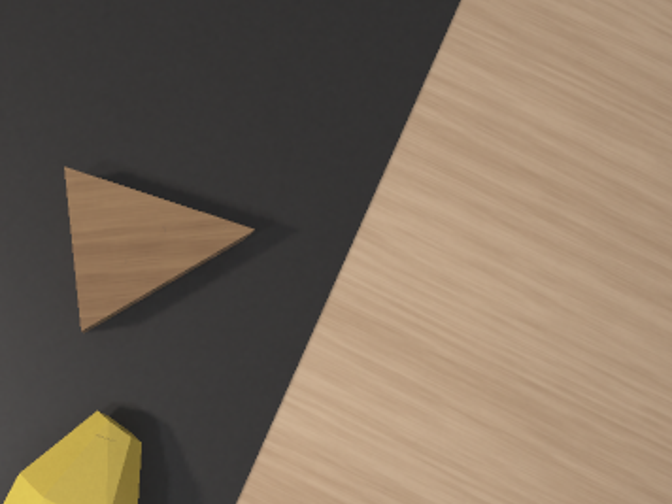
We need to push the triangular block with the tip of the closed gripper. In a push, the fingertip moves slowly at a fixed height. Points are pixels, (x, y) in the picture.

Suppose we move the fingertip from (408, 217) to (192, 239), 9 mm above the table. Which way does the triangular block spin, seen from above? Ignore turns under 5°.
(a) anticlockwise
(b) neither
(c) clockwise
b
